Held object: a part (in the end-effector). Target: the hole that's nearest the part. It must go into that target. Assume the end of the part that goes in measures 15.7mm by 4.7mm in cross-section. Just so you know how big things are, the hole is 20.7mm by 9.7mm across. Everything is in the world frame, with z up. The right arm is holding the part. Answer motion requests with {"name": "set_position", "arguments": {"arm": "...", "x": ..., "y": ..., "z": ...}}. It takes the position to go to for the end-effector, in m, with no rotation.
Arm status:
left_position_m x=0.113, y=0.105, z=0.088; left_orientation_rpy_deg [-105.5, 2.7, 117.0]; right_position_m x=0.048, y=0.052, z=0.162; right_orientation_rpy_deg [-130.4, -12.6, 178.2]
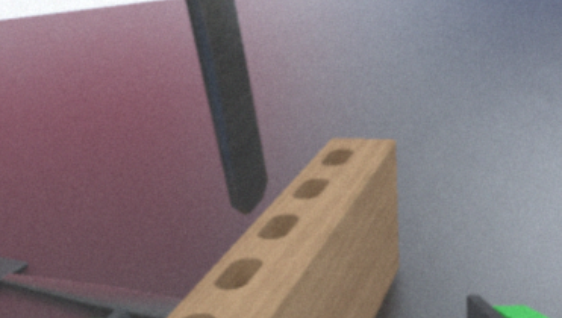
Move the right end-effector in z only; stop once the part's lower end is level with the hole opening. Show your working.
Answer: Now at x=0.048, y=0.052, z=0.162
Move by x=0.000, y=0.000, z=-0.021
x: 0.048 + 0.000 = 0.048
y: 0.052 + 0.000 = 0.052
z: 0.162 - 0.021 = 0.141
So: {"name": "set_position", "arguments": {"arm": "right", "x": 0.048, "y": 0.052, "z": 0.141}}
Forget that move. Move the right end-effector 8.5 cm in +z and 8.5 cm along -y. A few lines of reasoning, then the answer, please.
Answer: Now at x=0.048, y=0.052, z=0.162
Move by x=0.000, y=-0.085, z=0.085
x: 0.048 + 0.000 = 0.048
y: 0.052 - 0.085 = -0.033
z: 0.162 + 0.085 = 0.247
So: {"name": "set_position", "arguments": {"arm": "right", "x": 0.048, "y": -0.033, "z": 0.247}}
